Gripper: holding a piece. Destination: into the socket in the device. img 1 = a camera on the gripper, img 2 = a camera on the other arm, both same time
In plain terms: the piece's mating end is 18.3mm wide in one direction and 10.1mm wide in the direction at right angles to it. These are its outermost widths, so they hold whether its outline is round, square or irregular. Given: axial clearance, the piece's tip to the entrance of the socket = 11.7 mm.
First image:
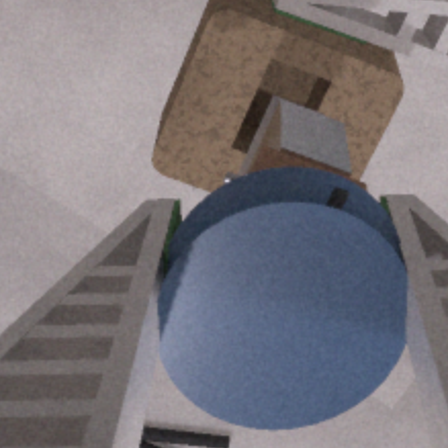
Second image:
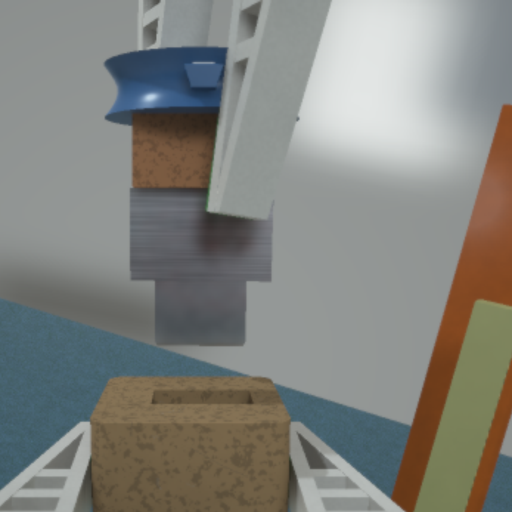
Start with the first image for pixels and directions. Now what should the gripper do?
It's lined up and straight, so push it straight in.
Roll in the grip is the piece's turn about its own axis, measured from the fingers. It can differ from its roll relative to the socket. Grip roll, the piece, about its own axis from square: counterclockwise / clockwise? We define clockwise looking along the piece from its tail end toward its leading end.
clockwise
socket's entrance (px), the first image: (280, 115)
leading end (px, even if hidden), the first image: (279, 144)
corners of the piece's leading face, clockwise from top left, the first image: (273, 95), (322, 114), (285, 190), (238, 173)
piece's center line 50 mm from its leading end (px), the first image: (282, 303)
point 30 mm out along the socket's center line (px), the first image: (282, 191)
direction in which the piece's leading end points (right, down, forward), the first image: [-0.01, -0.41, 0.91]
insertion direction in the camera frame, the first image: [-0.01, -0.42, 0.91]
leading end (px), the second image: (199, 342)
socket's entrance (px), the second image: (202, 396)
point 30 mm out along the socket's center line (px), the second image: (202, 253)
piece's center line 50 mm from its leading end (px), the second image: (202, 90)
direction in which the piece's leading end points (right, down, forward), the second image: [-0.01, 0.98, 0.18]
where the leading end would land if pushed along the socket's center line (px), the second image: (199, 396)
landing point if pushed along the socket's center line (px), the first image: (279, 117)
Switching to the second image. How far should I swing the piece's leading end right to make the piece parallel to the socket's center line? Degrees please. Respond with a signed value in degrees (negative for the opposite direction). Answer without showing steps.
0
